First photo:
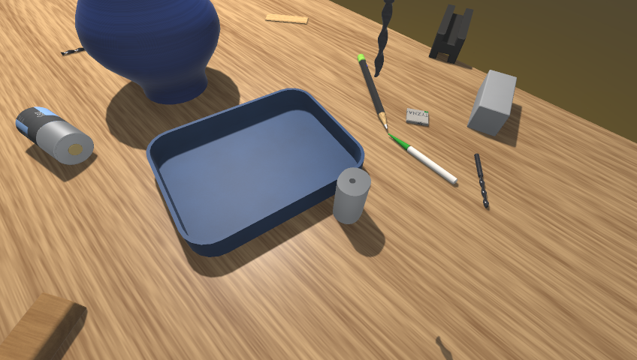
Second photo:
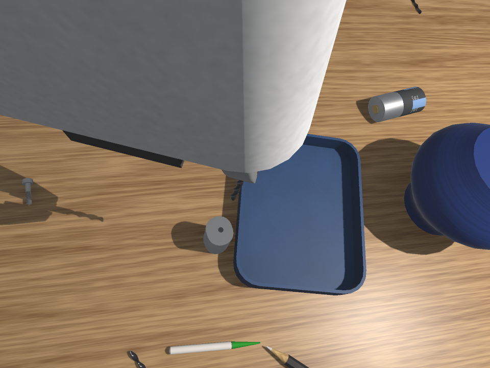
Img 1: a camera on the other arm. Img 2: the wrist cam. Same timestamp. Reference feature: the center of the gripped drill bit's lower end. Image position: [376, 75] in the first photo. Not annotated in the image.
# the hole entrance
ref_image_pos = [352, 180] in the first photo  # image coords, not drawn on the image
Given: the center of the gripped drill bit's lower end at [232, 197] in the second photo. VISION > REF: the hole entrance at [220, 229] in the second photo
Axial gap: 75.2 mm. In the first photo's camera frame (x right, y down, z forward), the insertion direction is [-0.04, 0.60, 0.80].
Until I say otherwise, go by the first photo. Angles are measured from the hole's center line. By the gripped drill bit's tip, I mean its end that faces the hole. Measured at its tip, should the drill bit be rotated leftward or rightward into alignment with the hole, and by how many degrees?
Leftward, 2.8°
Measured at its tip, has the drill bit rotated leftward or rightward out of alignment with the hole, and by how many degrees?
Rightward, 2.8°
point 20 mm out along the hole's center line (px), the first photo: [357, 159]
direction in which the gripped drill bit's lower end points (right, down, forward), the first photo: [0.01, 0.62, 0.79]
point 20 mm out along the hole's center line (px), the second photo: [223, 222]
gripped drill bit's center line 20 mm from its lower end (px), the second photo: [238, 184]
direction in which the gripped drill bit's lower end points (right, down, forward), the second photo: [-0.20, 0.39, 0.90]
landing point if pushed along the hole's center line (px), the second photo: [219, 229]
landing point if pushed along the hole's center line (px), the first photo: [353, 181]
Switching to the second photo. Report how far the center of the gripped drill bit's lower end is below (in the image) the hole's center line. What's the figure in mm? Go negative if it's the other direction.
0.1
